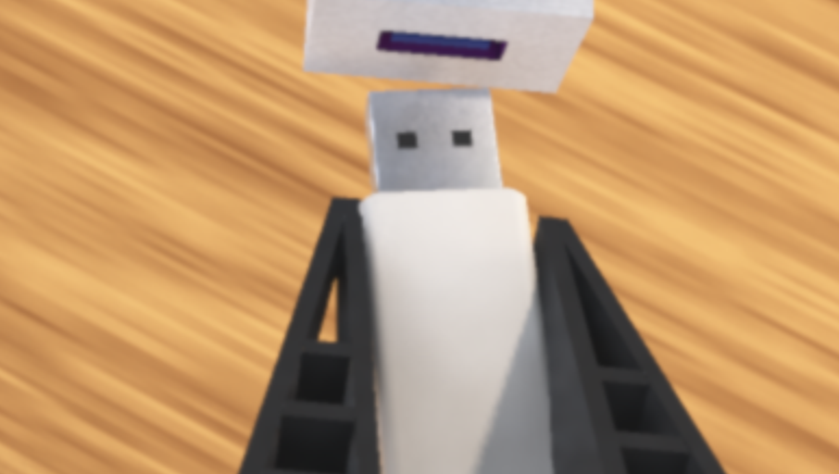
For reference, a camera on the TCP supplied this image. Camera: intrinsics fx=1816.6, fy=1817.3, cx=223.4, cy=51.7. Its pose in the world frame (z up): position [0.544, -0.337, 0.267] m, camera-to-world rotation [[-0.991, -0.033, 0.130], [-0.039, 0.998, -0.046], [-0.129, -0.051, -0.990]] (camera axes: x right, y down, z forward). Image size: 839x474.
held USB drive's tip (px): (426, 99)
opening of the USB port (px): (441, 45)
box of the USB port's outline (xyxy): [374, 29, 509, 61]
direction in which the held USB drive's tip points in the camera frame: [-0.04, -0.85, 0.52]

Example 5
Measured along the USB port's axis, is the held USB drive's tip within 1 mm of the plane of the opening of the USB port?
no
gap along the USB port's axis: 4.7 mm
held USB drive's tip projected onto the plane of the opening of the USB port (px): (428, 55)

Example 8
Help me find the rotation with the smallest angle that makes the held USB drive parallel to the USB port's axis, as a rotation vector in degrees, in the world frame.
[-7, 3, -7]

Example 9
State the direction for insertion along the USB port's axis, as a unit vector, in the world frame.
[0.00, -0.93, -0.36]

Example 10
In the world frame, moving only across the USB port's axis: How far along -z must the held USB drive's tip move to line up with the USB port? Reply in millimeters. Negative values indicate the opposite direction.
-2.3

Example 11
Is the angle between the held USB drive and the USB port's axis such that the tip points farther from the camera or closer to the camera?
farther

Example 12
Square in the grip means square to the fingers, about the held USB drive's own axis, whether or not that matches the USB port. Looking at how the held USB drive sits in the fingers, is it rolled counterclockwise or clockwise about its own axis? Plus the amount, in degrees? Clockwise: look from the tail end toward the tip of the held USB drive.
counterclockwise, 3°

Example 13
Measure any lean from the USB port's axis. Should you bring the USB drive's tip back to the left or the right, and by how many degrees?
The right, 8°

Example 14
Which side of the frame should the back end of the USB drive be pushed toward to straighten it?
Left

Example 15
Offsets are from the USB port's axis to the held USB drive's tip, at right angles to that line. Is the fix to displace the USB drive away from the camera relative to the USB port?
No

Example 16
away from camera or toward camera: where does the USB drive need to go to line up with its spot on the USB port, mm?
toward camera, 2.5 mm

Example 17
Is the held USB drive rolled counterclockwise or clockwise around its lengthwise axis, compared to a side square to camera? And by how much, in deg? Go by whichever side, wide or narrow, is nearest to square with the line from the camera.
clockwise, 9°

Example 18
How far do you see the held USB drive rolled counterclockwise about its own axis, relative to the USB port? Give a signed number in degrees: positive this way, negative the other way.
1
